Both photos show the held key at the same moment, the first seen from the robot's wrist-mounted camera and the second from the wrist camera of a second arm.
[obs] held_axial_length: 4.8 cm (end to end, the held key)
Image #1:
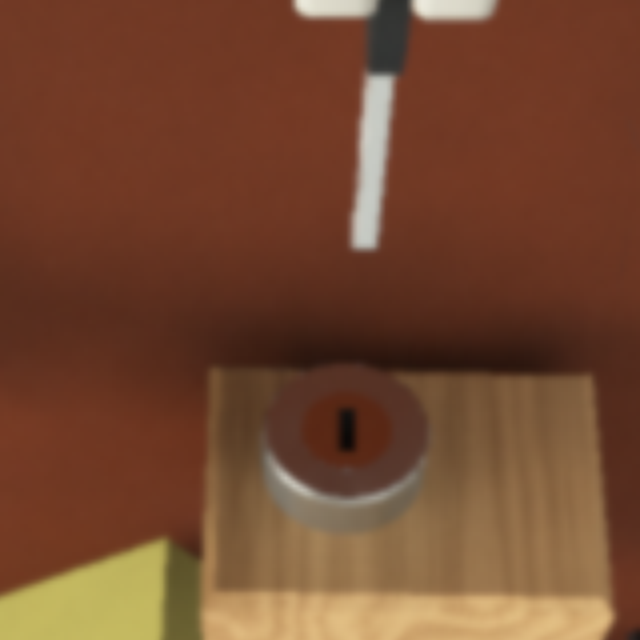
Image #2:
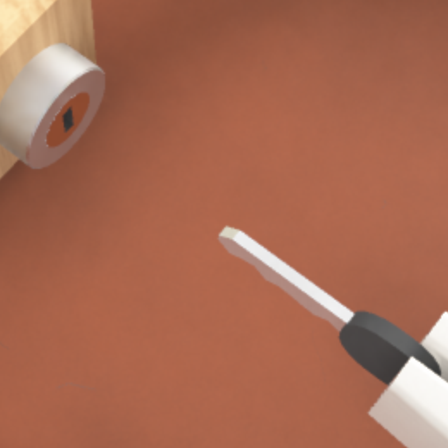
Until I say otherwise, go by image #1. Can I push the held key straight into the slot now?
Yes. It's lined up and straight, so slide it straight in.
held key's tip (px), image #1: (363, 241)
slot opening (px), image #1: (346, 430)
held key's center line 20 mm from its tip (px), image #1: (376, 109)
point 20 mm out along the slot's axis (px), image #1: (354, 341)
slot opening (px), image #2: (68, 119)
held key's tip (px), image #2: (222, 232)
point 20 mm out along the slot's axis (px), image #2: (146, 177)
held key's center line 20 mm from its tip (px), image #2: (307, 295)
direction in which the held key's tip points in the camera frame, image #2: [-0.78, -0.59, 0.22]
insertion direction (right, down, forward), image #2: [-0.78, -0.59, 0.22]
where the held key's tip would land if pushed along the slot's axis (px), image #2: (68, 120)
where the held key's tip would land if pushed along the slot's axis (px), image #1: (346, 429)
